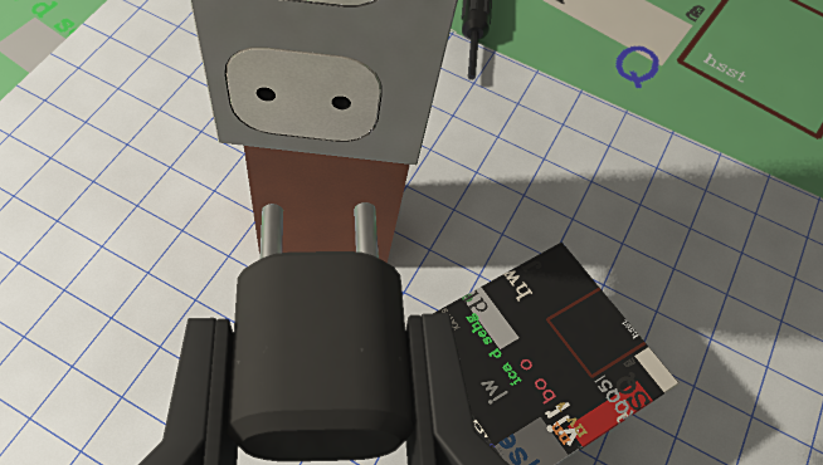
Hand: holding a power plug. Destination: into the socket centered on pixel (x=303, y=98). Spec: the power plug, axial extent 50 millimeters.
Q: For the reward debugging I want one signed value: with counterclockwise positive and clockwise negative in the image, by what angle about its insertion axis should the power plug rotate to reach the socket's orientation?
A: -2°
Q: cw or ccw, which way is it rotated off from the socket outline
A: ccw
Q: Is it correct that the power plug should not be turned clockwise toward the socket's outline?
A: No
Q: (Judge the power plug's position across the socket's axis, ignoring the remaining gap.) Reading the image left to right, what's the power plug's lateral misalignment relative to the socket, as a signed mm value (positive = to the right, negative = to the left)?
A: +7 mm
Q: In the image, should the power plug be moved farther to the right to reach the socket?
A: No
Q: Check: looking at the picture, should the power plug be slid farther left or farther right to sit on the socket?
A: Farther left
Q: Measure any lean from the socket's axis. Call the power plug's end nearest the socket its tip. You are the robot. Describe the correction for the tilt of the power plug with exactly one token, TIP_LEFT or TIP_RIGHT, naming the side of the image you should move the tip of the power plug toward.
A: TIP_RIGHT
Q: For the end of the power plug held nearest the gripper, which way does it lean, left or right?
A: right
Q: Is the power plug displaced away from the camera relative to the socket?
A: No
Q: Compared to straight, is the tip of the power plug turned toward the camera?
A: No
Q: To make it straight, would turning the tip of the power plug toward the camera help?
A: Yes
